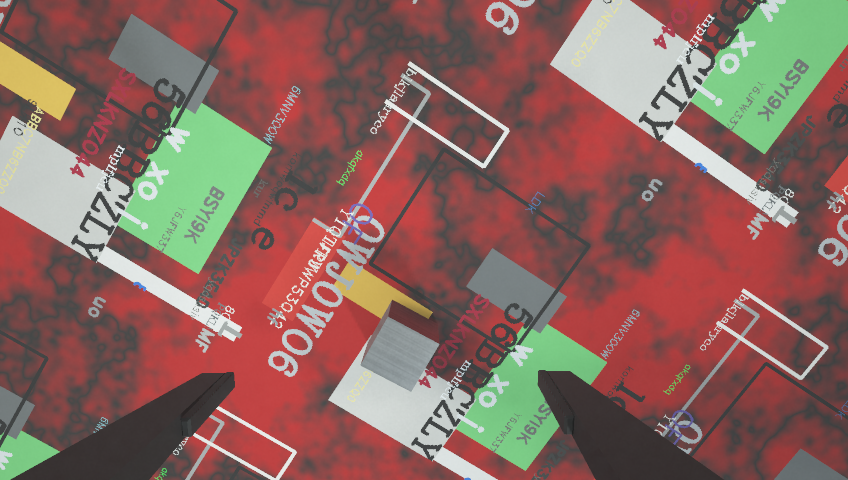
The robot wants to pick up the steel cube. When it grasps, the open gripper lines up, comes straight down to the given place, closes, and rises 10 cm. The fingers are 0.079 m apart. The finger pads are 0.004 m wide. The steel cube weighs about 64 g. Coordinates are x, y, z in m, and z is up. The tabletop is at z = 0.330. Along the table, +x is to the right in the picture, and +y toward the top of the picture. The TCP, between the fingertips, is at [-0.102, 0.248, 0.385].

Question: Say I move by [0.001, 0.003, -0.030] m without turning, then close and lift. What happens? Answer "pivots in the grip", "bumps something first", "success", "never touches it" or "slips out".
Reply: never touches it

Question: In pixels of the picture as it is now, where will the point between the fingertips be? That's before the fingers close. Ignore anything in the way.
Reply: [398, 325]

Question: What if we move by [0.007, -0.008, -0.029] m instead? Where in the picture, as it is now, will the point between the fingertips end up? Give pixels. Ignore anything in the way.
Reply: [414, 359]

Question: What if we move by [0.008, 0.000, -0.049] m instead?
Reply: [418, 316]

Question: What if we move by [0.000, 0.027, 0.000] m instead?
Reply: [385, 277]

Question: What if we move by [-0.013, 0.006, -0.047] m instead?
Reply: [362, 304]

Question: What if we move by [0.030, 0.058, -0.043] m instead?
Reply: [483, 156]

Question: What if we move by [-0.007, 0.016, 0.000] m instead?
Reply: [358, 318]
